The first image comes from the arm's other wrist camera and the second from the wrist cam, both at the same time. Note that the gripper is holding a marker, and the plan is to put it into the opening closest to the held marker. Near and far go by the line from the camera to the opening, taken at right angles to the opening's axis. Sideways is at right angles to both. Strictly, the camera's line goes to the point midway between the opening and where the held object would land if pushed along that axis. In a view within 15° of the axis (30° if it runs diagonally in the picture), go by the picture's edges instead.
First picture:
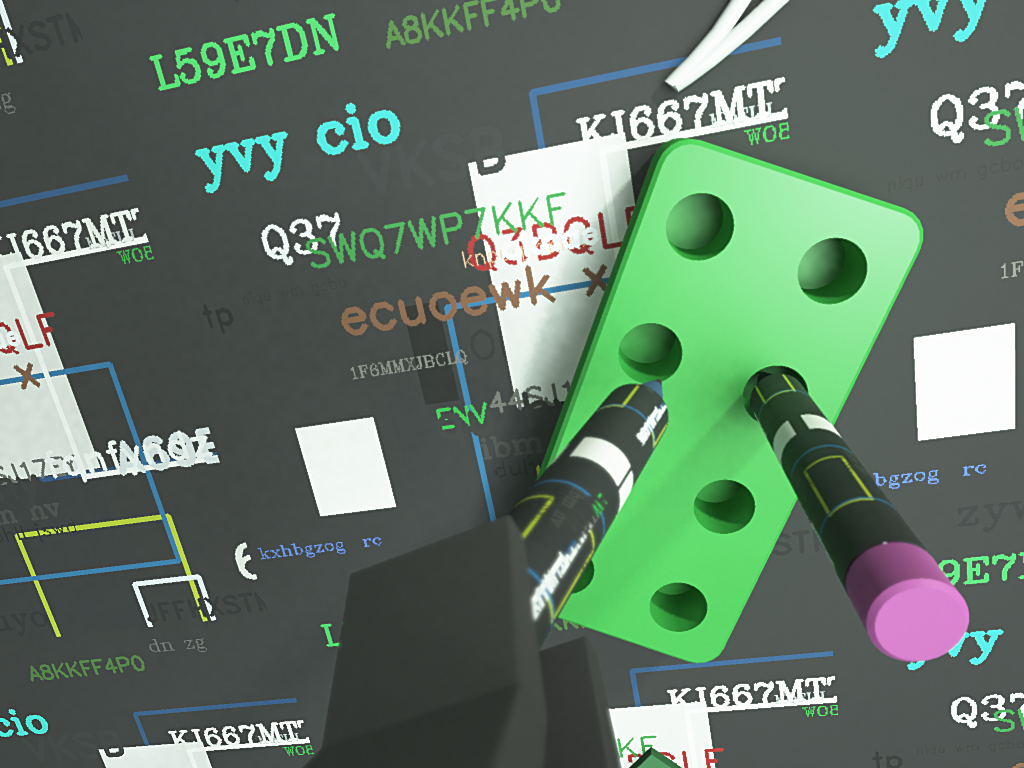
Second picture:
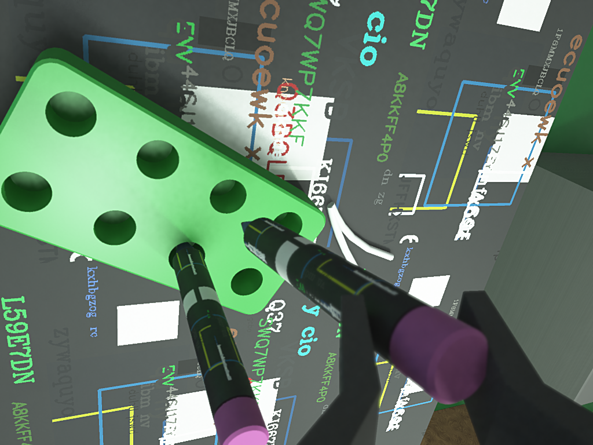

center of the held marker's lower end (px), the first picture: (658, 381)
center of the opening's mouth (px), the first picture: (650, 353)
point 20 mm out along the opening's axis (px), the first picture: (654, 374)
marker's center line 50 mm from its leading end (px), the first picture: (606, 456)
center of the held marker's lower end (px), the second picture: (242, 223)
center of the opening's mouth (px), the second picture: (228, 196)
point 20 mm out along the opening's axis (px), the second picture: (238, 215)
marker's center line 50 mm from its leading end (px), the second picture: (286, 252)
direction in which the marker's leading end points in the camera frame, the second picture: [-0.41, -0.20, 0.89]
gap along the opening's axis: 27.1 mm
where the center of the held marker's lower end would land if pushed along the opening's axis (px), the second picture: (228, 198)
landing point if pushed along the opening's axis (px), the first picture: (652, 353)
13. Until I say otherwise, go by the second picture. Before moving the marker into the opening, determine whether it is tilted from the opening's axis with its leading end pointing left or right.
left
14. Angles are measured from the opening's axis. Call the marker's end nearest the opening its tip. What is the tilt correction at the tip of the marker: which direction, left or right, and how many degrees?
Right, 10°
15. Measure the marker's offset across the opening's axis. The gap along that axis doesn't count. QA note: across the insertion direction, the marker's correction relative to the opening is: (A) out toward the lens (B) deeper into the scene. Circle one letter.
A
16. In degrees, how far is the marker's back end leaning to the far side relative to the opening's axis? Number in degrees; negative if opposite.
-13
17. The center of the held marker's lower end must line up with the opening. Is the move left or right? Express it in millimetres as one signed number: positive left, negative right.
-0.4
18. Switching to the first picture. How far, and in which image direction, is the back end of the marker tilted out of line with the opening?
16° to the left
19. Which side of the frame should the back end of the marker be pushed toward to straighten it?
Right
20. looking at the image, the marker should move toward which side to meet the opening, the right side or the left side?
the left side
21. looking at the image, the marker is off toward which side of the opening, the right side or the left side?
the right side
